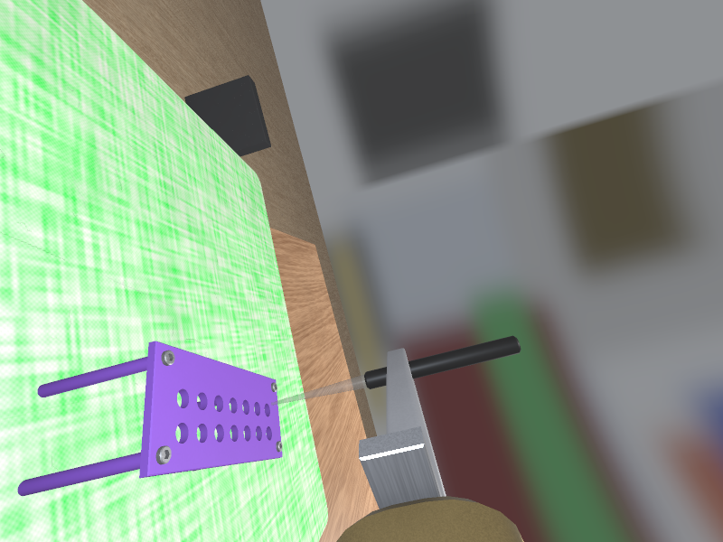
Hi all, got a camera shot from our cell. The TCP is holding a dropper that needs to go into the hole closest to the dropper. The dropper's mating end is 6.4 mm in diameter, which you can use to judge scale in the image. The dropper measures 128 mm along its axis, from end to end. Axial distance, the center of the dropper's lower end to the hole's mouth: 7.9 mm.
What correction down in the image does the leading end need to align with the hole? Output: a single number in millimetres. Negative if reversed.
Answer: +1
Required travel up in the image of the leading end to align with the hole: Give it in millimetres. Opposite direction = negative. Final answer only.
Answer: -1
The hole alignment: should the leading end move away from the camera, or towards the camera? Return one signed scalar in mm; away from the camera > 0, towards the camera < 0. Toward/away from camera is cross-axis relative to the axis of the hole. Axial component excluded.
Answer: 0
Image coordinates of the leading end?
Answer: (271, 404)
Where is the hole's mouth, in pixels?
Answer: (257, 408)
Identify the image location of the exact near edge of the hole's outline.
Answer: (254, 409)
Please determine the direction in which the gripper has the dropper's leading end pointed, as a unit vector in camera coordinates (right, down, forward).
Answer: [-0.96, 0.26, 0.10]
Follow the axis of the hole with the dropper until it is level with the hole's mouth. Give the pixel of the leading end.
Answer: (257, 407)
